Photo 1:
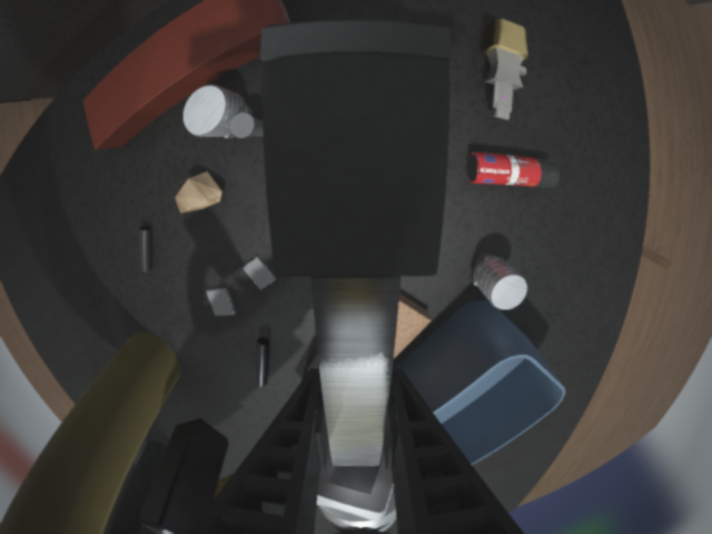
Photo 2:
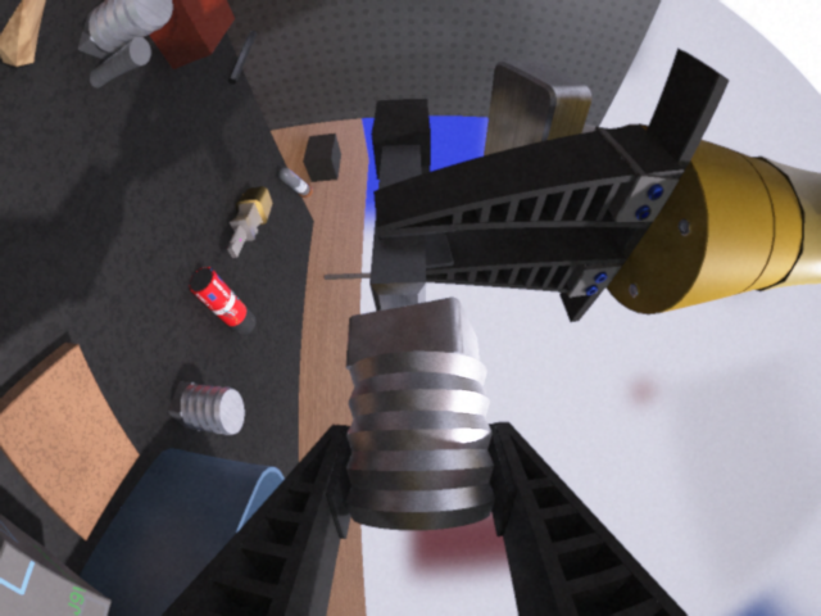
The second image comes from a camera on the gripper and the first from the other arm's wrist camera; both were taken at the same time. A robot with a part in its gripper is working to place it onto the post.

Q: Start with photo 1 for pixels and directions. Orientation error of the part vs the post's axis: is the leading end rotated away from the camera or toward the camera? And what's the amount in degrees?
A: 0 degrees
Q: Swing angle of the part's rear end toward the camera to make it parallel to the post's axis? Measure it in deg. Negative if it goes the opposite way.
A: 0
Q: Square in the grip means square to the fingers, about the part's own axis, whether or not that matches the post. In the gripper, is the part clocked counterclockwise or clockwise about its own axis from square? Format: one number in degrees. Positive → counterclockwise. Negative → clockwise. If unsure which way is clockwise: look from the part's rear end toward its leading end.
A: 18
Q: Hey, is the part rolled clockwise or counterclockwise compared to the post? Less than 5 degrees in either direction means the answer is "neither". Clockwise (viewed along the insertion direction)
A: Counterclockwise
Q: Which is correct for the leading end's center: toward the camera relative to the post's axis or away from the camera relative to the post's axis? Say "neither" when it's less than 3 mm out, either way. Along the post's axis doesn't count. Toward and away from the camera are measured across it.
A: Toward
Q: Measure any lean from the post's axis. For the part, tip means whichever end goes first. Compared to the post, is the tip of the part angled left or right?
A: Left.
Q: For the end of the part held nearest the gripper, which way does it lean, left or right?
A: right
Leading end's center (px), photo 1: (356, 471)
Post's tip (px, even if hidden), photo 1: (355, 450)
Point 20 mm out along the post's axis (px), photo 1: (355, 474)
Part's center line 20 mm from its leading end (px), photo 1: (358, 491)
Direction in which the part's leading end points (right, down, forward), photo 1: [-0.04, -0.91, -0.41]
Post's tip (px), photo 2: (399, 305)
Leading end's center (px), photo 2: (418, 329)
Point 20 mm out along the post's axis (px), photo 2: (398, 385)
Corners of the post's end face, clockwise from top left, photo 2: (378, 295), (417, 294), (418, 313), (382, 314)
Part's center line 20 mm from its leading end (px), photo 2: (419, 416)
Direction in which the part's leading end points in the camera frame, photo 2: [-0.01, -0.88, 0.47]
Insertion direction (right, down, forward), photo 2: [0.00, -0.86, 0.50]
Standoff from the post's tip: 6.5 mm
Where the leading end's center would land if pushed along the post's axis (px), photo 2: (417, 304)
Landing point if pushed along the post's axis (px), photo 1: (356, 462)
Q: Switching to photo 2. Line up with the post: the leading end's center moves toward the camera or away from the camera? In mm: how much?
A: Away, 0.1 mm
